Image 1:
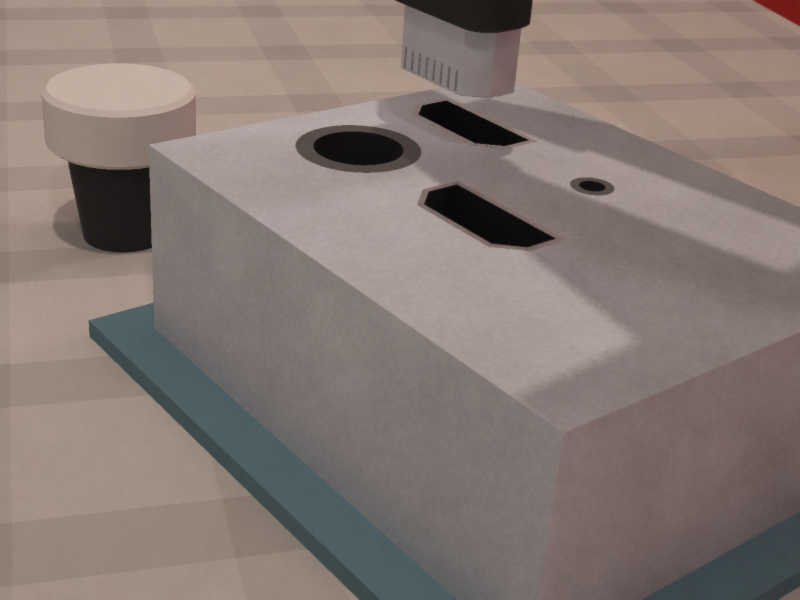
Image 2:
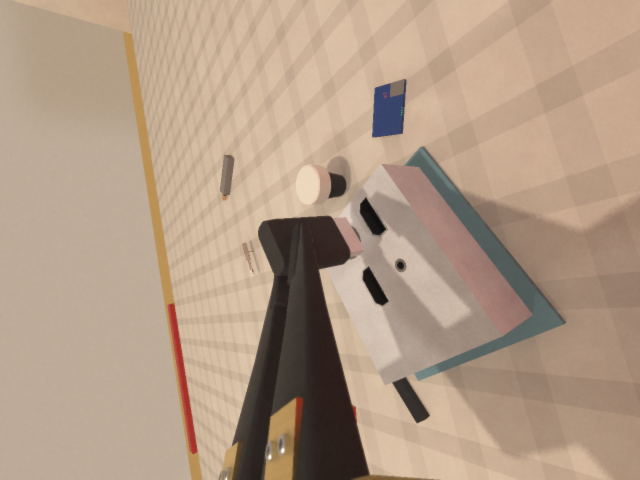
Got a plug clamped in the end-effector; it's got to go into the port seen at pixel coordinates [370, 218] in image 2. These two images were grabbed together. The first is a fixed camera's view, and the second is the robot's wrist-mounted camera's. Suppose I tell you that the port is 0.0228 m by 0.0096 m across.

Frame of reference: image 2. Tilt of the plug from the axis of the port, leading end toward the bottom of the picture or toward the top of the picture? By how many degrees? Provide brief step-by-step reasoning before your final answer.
Leading end at (351, 237)
50 mm back along its center line: (271, 247)
If it were straight, that would be at (271, 247)
The difference has a component of 0.0 px toward the top of the picture
At about 2.23 px/mm, that's 0.0 / 2.23 = 0.0 mm
Its rear end leans asin(0.0 / 50) = 0° that way
Answer: 0°

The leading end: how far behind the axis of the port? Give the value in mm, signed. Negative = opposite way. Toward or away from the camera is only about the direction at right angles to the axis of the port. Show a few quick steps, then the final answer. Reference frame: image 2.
Image 2: leading end at (351, 237), port at (370, 218)
Image 1: leading end at (449, 77), port at (466, 124)
Let g be the gap along the axis, d the offset away from image 2's camera, and s the offset downward in image 2
s ≈ 9.8 mm
In image 2 it looks 11.4 mm out along the axis: 0.67 g + 0.74 d - 0.03 s = 11.4
In image 1 it looks 7.4 mm out along the axis: 0.94 g - 0.06 d - 0.34 s = 7.4
Solving: g = 11.7 mm, d = 5.2 mm
Answer: 5.2
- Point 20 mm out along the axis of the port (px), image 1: (477, 13)
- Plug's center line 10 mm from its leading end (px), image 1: (455, 18)
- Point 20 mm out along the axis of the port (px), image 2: (344, 219)
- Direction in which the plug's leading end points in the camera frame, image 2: [0.78, -0.10, 0.62]
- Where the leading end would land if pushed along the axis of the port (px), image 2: (365, 235)
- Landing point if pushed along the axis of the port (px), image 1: (443, 143)
